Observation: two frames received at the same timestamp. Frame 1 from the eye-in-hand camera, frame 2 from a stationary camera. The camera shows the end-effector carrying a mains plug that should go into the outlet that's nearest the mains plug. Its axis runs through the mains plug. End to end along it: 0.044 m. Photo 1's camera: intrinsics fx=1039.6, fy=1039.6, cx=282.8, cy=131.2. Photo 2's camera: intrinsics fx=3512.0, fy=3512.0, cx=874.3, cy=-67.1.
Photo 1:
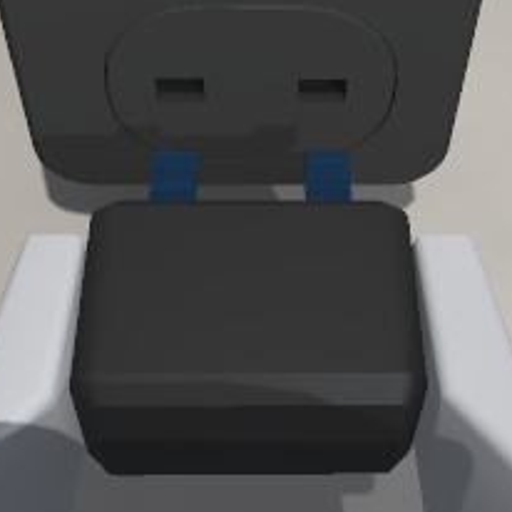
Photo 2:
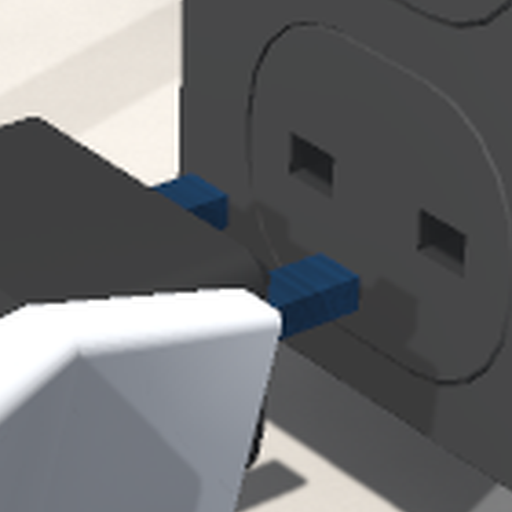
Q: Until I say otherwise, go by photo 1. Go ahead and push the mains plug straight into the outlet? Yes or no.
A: Yes. It's lined up and straight, so push it straight in.
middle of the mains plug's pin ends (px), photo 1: (251, 157)
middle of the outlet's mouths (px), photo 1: (251, 90)
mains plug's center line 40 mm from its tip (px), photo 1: (249, 412)
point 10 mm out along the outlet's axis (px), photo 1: (250, 140)
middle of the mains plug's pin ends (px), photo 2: (277, 238)
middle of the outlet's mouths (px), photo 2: (375, 203)
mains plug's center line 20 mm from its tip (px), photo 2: (119, 295)
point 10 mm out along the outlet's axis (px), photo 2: (301, 229)
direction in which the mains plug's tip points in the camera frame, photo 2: [0.68, -0.23, 0.69]
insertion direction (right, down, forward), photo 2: [0.68, -0.23, 0.69]
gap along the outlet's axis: 13.2 mm
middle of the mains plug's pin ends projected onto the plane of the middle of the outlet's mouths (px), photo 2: (375, 203)
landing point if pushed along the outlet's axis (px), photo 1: (251, 90)

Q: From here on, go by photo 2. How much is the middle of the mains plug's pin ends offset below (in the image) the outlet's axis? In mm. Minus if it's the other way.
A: 0.0

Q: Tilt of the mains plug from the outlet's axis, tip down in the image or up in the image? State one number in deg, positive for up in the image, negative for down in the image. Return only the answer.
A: 0
